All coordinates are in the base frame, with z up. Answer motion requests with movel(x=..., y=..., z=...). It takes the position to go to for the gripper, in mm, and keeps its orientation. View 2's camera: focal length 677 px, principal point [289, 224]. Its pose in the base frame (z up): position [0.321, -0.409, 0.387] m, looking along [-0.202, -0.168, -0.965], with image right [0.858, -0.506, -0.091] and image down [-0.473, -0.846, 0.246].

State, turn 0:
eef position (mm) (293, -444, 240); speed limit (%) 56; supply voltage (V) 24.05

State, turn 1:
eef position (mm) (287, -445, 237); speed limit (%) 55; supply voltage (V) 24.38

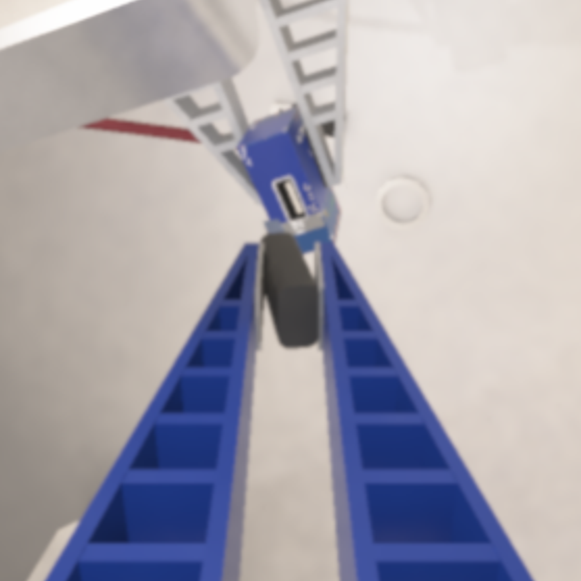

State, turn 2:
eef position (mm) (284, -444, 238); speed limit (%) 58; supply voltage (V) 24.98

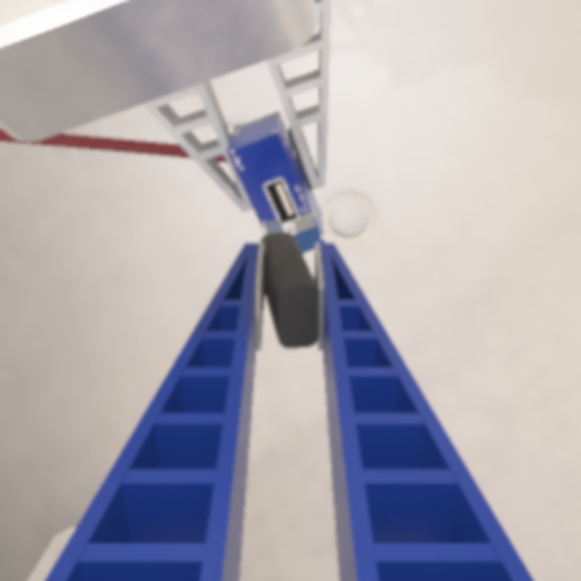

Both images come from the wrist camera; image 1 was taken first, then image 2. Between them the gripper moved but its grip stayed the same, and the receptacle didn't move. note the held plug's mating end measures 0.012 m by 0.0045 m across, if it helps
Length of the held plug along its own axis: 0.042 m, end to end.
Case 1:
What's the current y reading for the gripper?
-444 mm
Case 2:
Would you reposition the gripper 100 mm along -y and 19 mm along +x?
movel(x=303, y=-544, z=238)
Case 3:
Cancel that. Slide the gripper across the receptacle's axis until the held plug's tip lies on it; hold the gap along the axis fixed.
movel(x=288, y=-441, z=238)
